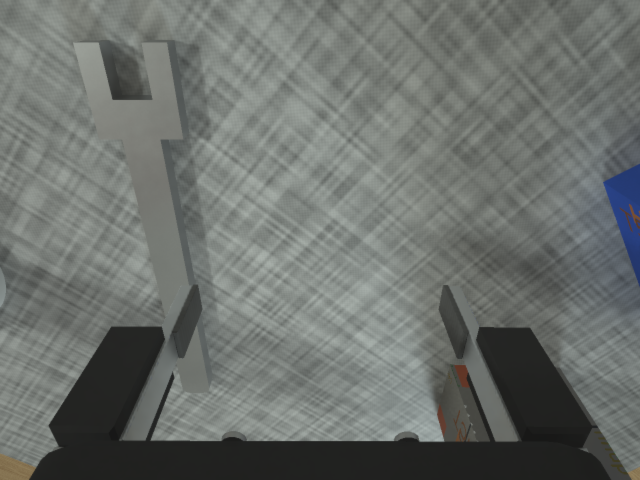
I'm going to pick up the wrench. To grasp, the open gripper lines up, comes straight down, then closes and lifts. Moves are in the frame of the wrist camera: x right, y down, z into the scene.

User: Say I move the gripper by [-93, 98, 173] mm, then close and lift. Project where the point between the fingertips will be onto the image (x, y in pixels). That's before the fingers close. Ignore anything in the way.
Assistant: [197, 394]

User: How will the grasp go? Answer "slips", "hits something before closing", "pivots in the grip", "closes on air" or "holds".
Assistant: closes on air

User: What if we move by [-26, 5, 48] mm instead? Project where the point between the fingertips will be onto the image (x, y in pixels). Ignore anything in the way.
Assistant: [264, 292]

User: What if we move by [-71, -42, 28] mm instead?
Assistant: [148, 186]
